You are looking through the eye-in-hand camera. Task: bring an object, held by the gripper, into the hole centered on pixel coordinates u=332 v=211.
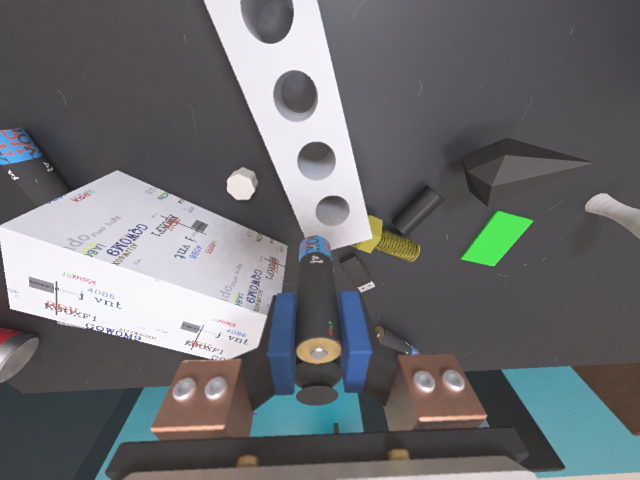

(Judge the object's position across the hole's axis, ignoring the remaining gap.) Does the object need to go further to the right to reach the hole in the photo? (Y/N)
Y

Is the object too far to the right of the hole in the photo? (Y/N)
N

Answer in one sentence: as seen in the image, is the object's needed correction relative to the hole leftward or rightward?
Its needed correction is rightward.

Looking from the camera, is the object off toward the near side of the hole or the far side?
Far side

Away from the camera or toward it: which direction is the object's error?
Away from the camera.

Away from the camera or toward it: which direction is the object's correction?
Toward the camera.
